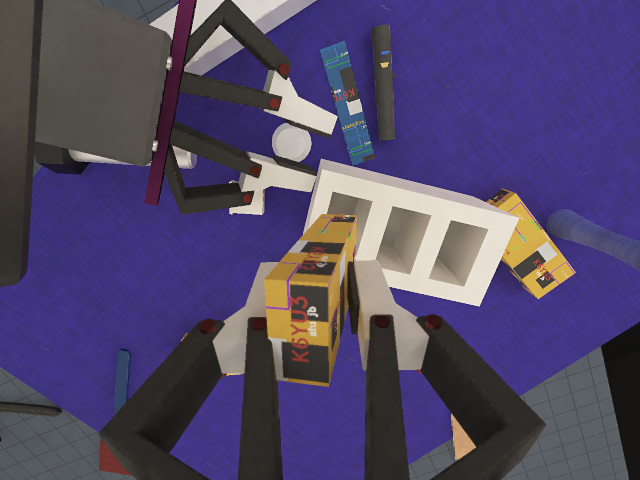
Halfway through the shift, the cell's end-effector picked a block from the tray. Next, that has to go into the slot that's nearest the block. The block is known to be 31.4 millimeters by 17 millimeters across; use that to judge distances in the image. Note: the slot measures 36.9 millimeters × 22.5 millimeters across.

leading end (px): (338, 245)
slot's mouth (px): (343, 228)
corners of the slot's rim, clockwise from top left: (332, 191), (372, 201), (354, 262), (316, 253)
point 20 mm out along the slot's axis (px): (346, 239)
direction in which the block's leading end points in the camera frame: [0.19, -0.29, 0.94]
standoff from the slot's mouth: 23 mm
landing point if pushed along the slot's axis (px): (336, 231)
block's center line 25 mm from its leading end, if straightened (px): (342, 266)
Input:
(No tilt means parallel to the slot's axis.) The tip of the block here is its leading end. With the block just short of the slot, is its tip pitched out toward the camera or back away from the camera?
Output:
Back away from the camera
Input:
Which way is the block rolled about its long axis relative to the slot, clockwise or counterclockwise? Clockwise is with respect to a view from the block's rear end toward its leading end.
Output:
counterclockwise
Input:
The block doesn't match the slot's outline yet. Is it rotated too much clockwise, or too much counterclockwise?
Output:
It's rotated too much counterclockwise.
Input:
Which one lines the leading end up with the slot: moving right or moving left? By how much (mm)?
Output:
right, 5 mm
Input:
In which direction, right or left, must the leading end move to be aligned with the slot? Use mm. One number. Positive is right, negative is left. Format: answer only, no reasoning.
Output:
5
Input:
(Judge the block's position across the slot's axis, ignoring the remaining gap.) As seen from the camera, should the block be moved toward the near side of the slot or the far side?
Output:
near
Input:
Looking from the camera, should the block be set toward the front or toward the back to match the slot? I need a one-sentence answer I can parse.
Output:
It should be set toward the front.
